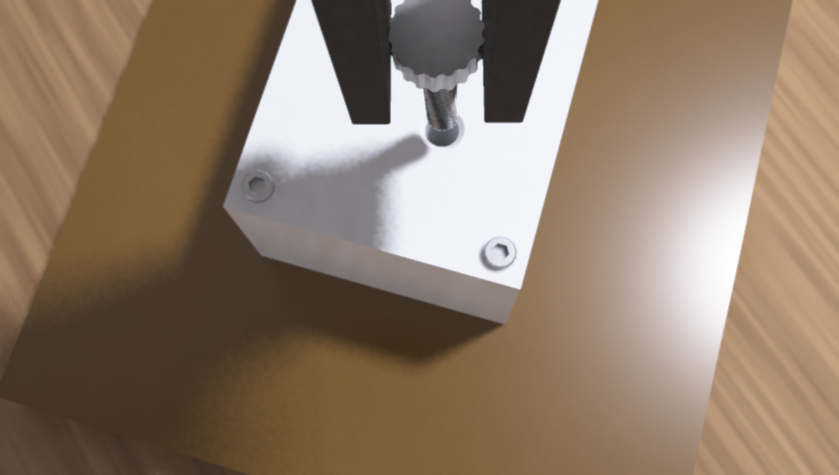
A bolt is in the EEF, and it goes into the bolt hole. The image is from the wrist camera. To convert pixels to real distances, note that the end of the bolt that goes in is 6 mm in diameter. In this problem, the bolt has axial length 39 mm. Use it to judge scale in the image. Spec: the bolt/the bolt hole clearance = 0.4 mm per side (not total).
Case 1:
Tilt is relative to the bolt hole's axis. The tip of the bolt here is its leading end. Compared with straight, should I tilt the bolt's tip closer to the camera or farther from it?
Closer to the camera.
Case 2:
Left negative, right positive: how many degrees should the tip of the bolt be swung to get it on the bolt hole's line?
-2°
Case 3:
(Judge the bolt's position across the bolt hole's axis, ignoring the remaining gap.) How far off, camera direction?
1.5 mm too close to the camera.
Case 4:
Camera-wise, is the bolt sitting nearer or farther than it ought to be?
nearer
